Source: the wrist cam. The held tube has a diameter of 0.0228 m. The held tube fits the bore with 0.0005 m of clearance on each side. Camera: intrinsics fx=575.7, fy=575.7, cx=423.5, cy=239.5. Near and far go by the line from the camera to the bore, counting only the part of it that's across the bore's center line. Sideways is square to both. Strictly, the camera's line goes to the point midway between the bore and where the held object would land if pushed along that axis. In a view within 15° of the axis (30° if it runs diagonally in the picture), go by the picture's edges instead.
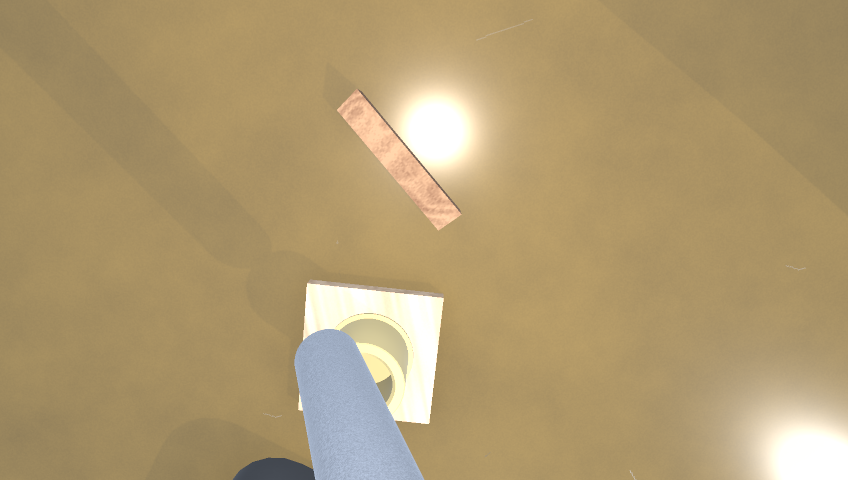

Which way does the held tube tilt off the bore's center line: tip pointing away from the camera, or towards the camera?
away

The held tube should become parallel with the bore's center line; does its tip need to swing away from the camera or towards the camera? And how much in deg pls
towards, 7 degrees

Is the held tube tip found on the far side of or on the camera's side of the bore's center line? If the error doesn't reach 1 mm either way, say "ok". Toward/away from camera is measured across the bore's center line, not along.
camera's side

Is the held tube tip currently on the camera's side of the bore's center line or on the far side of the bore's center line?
camera's side

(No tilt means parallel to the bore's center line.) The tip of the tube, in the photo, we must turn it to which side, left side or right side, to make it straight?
right

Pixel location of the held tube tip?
(327, 359)

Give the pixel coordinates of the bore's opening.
(360, 385)

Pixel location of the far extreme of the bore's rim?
(349, 412)

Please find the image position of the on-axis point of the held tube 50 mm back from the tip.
(350, 427)

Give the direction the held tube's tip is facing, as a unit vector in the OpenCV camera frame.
[-0.28, -0.17, 0.95]

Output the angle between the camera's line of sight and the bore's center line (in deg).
26 degrees

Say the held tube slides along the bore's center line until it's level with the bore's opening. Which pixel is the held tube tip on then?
(331, 350)

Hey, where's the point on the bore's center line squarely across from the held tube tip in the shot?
(357, 396)

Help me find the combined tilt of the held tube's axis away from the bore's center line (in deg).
17 degrees
